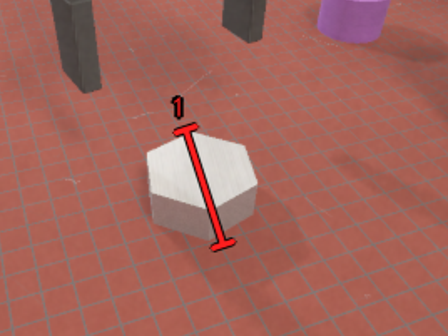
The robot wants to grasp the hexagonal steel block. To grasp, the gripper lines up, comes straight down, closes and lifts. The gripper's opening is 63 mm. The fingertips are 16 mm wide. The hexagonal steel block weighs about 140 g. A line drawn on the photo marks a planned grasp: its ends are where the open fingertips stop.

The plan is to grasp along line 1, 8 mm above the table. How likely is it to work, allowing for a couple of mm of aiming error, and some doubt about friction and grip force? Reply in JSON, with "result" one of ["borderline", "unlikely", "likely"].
{"result": "likely"}
